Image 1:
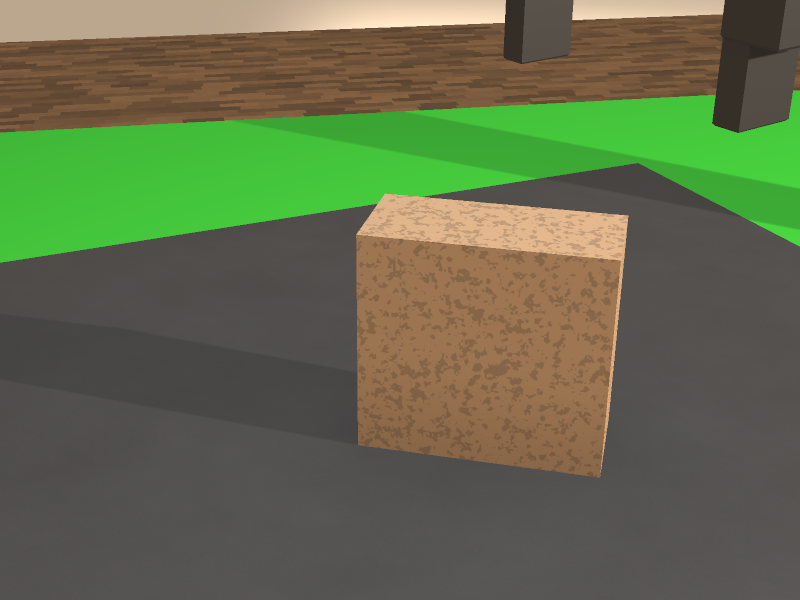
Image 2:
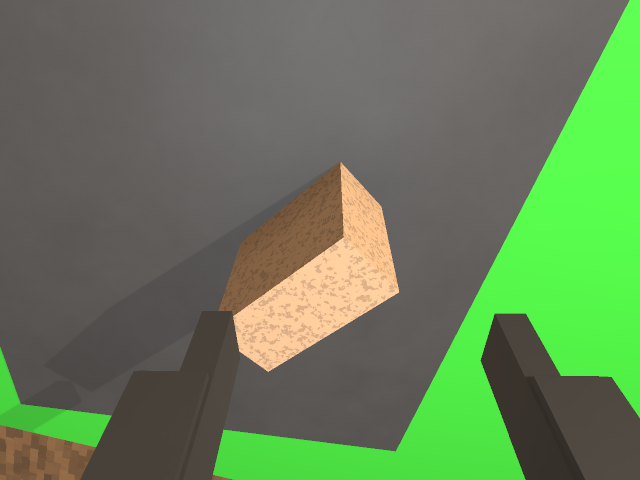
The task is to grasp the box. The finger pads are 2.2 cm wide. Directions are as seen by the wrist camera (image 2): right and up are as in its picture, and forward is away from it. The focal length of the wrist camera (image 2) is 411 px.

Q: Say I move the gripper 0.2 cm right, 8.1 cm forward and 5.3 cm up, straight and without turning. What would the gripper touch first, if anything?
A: Nothing

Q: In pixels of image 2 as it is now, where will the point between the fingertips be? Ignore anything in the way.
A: (349, 198)

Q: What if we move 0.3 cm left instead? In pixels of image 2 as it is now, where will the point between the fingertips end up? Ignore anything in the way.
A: (350, 335)

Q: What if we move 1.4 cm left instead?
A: (318, 335)
